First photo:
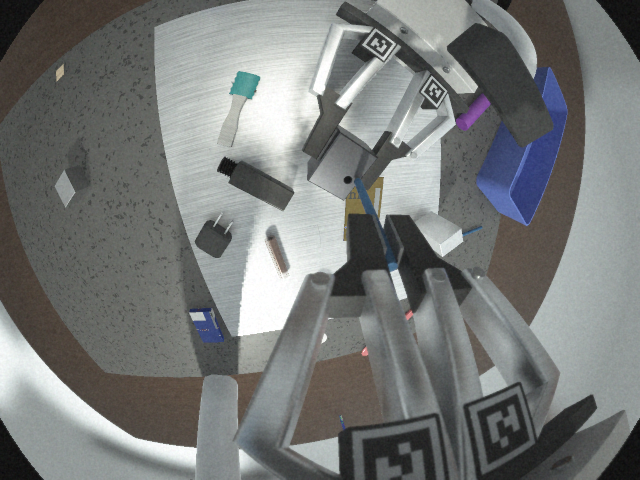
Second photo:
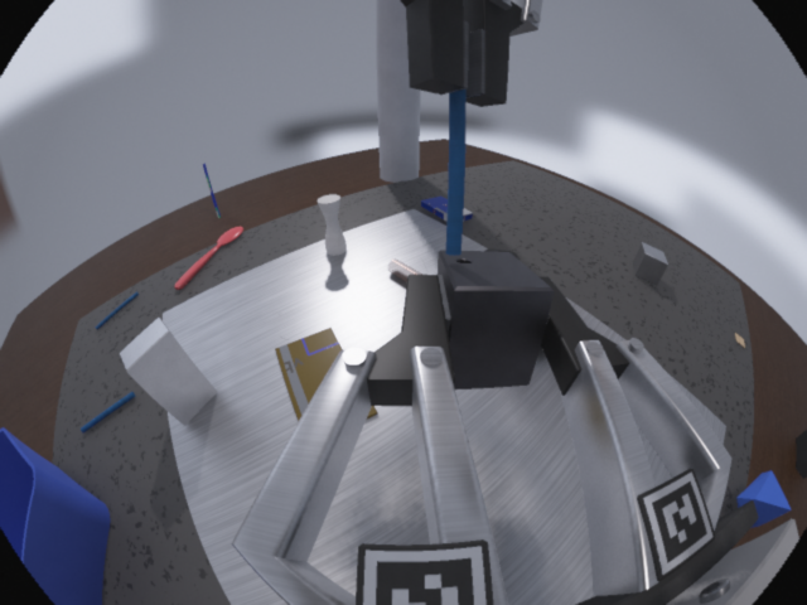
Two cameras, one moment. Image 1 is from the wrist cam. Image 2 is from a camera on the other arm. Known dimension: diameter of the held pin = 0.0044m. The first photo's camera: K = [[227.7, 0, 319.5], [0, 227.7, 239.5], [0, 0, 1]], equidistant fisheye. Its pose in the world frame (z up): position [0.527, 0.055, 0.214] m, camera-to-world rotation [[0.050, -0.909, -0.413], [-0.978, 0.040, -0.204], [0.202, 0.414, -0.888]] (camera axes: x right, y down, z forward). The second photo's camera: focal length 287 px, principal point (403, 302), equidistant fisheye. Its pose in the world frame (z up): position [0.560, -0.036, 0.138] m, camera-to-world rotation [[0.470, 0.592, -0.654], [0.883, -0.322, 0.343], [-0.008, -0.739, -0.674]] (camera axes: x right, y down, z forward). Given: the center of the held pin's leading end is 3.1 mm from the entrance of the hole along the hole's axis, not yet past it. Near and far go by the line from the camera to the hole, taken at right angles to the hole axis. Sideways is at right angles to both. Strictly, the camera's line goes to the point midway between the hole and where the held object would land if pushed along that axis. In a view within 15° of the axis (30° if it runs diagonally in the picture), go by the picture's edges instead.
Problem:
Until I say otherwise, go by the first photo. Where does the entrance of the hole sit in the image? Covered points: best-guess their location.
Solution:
(348, 180)
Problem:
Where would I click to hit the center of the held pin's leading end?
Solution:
(357, 181)
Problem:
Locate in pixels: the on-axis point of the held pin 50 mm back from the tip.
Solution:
(380, 237)
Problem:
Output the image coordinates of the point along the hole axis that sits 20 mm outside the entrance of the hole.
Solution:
(353, 196)
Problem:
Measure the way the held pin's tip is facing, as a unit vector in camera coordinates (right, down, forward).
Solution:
[-0.04, -0.63, 0.77]
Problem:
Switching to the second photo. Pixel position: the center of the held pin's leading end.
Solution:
(453, 253)
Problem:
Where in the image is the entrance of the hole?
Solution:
(464, 261)
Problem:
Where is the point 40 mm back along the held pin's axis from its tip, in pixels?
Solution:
(457, 109)
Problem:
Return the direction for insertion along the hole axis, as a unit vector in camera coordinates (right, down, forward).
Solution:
[0.00, 0.90, 0.43]
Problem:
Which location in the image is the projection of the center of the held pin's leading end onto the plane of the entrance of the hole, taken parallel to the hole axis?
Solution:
(452, 264)
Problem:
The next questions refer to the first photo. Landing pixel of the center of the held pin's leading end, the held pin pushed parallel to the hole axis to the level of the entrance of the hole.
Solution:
(356, 179)
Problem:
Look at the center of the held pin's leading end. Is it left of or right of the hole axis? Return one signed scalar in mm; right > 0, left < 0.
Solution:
5
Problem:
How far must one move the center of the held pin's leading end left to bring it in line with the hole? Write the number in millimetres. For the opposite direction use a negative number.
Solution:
5
